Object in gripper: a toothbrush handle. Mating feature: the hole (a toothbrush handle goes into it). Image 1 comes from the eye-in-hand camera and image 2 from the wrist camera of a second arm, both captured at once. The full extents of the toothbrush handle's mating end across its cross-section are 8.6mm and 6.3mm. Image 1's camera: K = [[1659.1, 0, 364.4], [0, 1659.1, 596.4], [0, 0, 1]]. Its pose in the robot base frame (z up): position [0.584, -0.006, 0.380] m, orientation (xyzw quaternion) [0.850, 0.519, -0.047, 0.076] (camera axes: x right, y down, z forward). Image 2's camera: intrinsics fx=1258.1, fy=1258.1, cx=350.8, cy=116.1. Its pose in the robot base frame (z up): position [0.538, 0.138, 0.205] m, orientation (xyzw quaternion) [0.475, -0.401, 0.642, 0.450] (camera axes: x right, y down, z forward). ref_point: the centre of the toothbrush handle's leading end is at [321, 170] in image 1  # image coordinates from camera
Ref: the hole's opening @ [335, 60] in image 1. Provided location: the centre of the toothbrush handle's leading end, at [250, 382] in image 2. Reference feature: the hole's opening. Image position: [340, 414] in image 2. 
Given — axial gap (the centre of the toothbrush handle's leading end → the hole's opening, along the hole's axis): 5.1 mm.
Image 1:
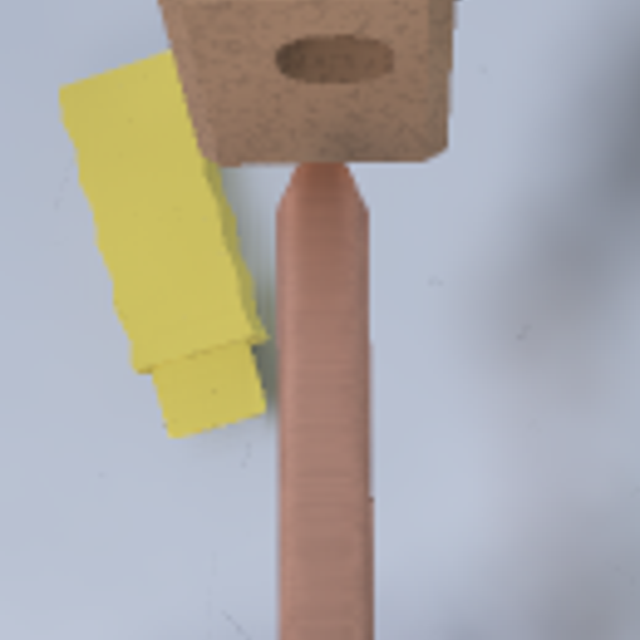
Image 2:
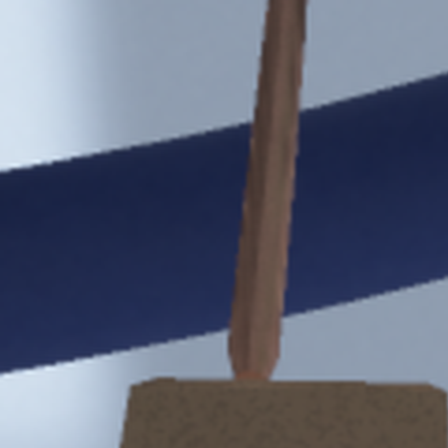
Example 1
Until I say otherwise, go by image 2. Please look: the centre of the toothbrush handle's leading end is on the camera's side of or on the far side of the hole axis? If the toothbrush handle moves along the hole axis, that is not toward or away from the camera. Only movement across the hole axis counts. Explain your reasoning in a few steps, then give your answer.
Image 2: leading end at [250, 382], hole at [340, 414]
Image 1: leading end at [321, 170], hole at [335, 60]
Let g be the gap along the axis, d the offset away from image 2's camera, and s the offset to the right in image 2
s ≈ -11.1 mm
In image 2 it looks 3.4 mm out along the axis: 0.89 g - 0.46 d - 0.02 s = 3.4
In image 1 it looks -1.4 mm across the axis (right is positive): -0.99 d - 0.13 s = -1.4
Solving: g = 5.1 mm, d = 2.9 mm
Answer: far side
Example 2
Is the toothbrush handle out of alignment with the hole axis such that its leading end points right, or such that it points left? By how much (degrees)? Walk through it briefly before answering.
Leading end at [250, 382]
50 mm back along its center line: [279, 81]
If it were straight, that would be at [279, 81]
The difference has a component of 0.0 px right
At about 6.73 px/mm, that's 0.0 / 6.73 = 0.0 mm
Its back end leans asin(0.0 / 50) = 0° that way
Answer: 0°
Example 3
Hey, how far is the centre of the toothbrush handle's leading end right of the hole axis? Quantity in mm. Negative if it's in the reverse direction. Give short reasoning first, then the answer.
Leading end at [250, 382], hole at [340, 414]
Gap along the axis ≈ 5.1 mm
Pushed straight in, it lands at [246, 419]
Its miss has a component of 92.7 px left
Scale that way ≈ 8.37 px/mm
Offset = 92.7 / 8.37 = 11.1 mm
Answer: -11.1
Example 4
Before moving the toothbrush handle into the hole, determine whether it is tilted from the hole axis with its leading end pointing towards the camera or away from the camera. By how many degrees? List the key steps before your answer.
Leading end at [250, 382]
50 mm back along its center line: [279, 81]
If it were straight, that would be at [279, 81]
The difference has a component of 0.0 px away from the camera
At about 4.51 px/mm, that's 0.0 / 4.51 = 0.0 mm
Its back end leans asin(0.0 / 50) = 0° that way
Answer: 0°
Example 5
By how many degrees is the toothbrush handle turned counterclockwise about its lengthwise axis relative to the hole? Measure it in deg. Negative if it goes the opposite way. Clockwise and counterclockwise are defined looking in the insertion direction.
0
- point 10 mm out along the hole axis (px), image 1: [337, 168]
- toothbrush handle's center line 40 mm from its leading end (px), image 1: [326, 593]
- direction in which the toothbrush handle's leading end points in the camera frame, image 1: [-0.01, -0.98, 0.18]
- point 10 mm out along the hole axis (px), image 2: [343, 340]
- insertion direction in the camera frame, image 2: [-0.04, 0.76, -0.65]
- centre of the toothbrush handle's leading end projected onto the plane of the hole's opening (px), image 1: [321, 120]
